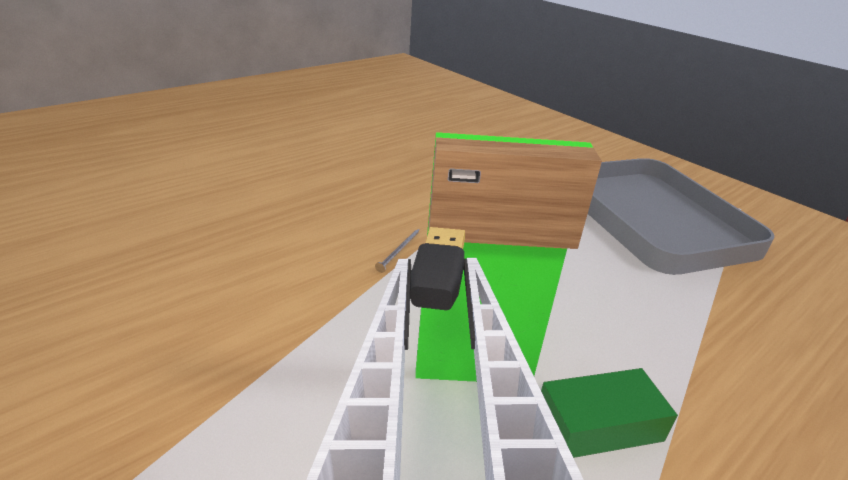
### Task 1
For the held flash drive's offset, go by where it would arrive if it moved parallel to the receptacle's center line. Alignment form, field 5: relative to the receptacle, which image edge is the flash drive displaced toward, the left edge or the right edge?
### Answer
Left edge
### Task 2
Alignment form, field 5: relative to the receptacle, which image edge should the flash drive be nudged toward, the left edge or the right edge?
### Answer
Right edge
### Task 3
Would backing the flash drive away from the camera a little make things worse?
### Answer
No
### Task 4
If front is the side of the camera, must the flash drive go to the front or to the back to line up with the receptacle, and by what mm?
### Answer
To the back, 1.8 mm.
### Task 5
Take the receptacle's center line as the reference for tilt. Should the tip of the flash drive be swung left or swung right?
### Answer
It should be swung left.
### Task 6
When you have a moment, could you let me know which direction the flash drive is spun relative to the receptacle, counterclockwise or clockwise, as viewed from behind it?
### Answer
Counterclockwise
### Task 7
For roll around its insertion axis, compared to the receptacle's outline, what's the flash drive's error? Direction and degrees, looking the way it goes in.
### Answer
Counterclockwise 5°
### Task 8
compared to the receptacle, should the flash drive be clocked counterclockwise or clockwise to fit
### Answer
clockwise
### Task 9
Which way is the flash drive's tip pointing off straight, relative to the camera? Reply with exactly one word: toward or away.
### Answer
toward
